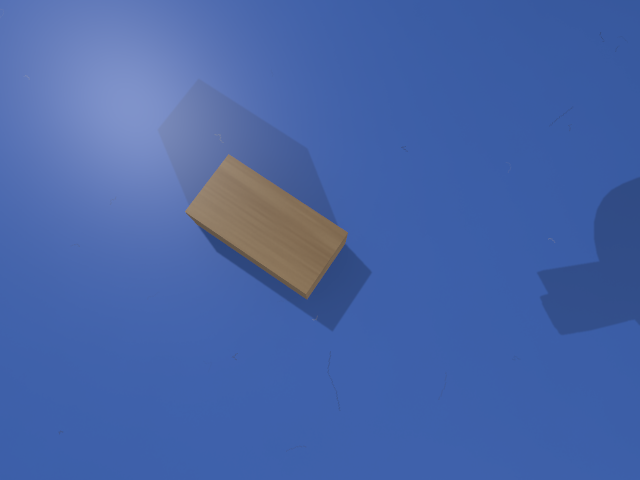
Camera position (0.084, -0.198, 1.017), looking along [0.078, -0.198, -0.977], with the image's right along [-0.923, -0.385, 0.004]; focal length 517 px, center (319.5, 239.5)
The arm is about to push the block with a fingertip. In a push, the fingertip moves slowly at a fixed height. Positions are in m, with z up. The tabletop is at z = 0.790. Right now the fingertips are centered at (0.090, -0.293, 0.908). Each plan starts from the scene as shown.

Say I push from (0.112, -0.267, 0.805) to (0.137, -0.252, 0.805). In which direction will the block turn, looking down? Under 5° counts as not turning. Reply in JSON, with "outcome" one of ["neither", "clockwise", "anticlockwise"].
{"outcome": "anticlockwise"}

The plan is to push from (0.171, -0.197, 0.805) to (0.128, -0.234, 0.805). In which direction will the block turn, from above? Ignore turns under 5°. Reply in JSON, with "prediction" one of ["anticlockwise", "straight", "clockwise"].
{"prediction": "clockwise"}

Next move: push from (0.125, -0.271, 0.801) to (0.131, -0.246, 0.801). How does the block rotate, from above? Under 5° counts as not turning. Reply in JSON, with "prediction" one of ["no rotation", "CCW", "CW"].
{"prediction": "CCW"}

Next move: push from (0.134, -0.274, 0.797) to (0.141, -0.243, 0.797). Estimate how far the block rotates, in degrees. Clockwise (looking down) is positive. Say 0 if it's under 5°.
-28

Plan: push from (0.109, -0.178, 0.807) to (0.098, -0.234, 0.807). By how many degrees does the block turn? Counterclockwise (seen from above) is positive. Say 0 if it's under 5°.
37

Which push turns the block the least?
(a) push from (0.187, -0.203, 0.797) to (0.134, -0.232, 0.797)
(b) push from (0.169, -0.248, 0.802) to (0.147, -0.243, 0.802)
(b)
